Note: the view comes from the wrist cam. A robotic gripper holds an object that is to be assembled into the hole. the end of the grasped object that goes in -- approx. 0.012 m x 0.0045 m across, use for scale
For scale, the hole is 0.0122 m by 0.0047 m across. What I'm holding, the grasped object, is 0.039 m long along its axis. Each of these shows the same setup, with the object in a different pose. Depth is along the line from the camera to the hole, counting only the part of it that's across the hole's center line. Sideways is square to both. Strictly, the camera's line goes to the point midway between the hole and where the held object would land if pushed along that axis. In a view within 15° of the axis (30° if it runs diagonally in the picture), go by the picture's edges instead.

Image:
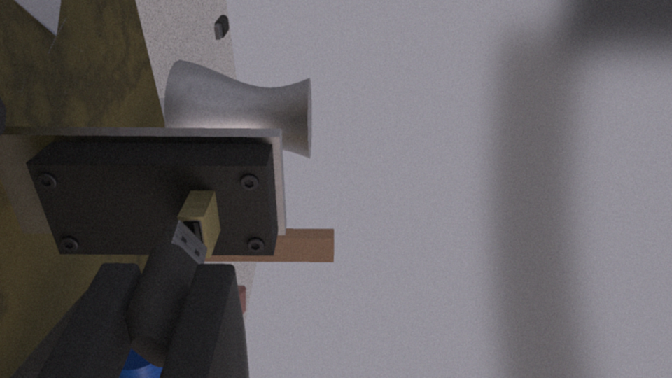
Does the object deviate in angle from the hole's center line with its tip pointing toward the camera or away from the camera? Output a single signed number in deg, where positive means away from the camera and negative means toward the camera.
3
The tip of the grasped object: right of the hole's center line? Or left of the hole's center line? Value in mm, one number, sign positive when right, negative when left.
-1.7
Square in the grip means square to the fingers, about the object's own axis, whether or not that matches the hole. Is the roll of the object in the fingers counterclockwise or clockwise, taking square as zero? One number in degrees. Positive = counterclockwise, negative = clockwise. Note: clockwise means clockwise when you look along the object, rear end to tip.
31
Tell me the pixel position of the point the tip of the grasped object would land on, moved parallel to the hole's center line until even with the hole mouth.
(192,227)

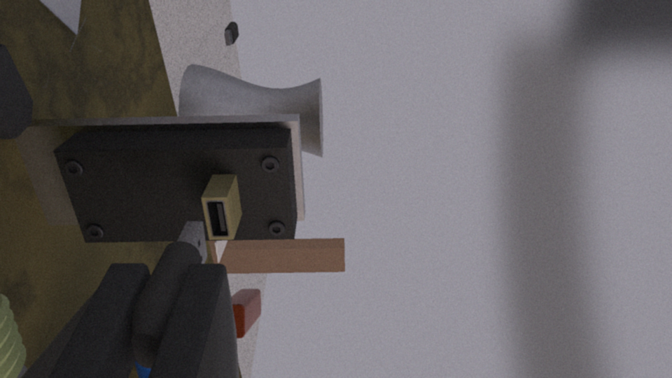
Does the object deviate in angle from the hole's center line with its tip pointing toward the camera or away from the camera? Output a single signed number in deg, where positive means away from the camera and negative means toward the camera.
0
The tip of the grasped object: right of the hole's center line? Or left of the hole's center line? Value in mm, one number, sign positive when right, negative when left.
-3.1
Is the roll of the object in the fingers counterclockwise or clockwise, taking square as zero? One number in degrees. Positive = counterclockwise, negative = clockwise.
-1
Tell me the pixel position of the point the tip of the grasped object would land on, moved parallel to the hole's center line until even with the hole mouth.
(205,219)
